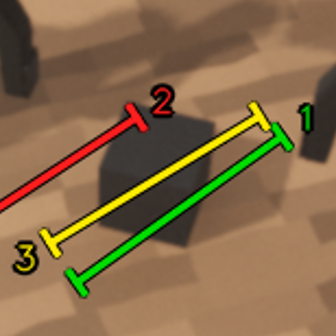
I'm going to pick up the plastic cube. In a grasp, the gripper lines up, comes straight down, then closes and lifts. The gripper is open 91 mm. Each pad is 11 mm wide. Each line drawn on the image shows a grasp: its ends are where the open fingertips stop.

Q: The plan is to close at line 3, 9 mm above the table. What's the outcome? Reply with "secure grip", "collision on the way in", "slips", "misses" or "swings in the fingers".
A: secure grip
